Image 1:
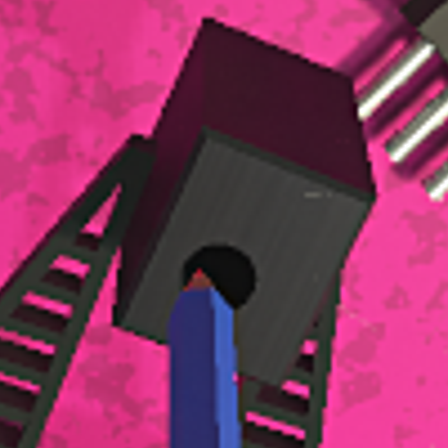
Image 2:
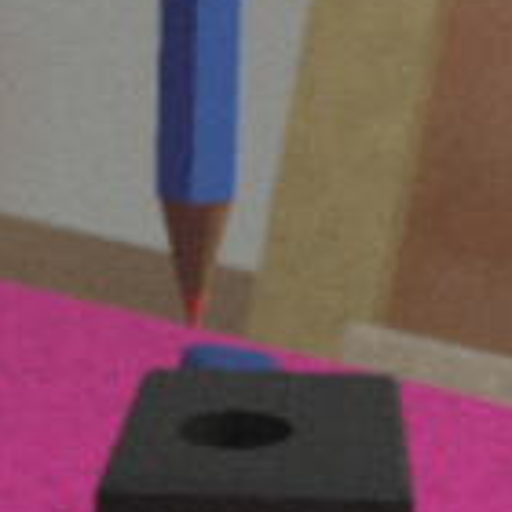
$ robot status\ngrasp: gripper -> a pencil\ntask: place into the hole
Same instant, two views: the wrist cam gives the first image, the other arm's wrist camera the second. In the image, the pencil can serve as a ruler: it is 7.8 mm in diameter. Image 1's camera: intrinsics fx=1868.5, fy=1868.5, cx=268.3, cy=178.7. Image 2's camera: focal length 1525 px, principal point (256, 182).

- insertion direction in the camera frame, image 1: [-0.03, -0.36, 0.93]
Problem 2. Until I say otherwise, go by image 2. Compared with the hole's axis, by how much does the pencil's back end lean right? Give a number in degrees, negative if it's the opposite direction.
1
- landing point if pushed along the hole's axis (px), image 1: (200, 247)
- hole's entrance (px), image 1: (218, 279)
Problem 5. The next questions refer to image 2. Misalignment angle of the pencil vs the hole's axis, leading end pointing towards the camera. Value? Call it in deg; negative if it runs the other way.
-1
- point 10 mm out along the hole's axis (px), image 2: (236, 318)
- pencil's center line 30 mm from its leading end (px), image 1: (202, 383)
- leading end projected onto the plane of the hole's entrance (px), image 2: (192, 415)
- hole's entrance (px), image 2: (235, 429)
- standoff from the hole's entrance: 8 mm
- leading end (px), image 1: (199, 273)
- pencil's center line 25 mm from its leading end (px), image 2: (200, 44)
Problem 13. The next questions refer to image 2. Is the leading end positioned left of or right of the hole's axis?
left
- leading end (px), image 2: (192, 325)
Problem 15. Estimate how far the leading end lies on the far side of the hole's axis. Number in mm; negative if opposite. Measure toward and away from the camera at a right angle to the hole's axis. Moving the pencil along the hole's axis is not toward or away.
4
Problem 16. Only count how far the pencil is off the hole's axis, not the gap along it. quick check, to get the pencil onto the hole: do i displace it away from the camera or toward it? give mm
toward the camera, 4 mm
